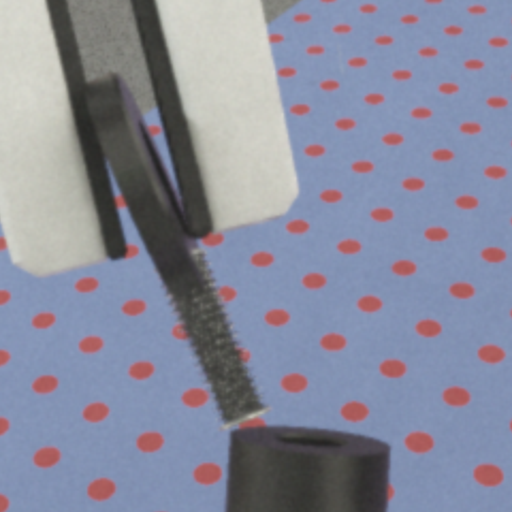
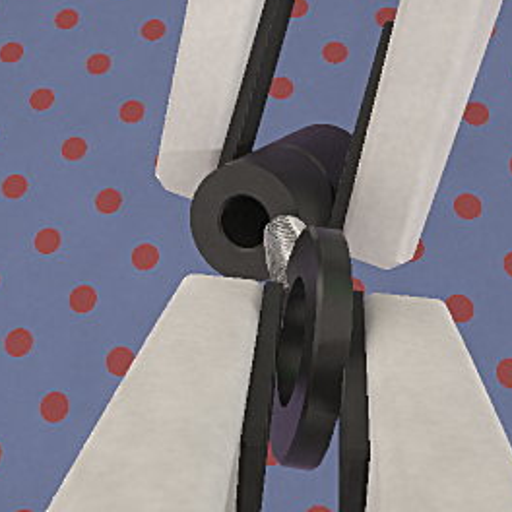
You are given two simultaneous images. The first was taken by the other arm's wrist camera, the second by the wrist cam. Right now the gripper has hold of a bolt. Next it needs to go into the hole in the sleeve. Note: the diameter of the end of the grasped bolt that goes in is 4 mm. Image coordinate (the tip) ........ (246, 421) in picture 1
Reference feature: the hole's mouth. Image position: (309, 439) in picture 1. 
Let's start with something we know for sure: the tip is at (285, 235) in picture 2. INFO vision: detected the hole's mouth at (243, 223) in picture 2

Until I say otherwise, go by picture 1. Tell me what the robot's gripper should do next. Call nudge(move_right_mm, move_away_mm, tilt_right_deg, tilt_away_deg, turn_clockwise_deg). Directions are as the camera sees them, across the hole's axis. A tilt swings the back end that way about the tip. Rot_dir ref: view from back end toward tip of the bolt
nudge(4.3, 0.5, 27, -7, 0)
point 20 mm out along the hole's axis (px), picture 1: (327, 142)
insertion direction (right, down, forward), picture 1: [-0.07, 0.99, -0.07]
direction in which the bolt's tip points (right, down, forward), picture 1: [0.38, 0.90, -0.22]
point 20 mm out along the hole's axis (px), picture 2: (141, 285)
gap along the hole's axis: 1 mm
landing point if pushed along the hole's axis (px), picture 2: (289, 232)
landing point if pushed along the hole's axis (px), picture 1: (245, 435)
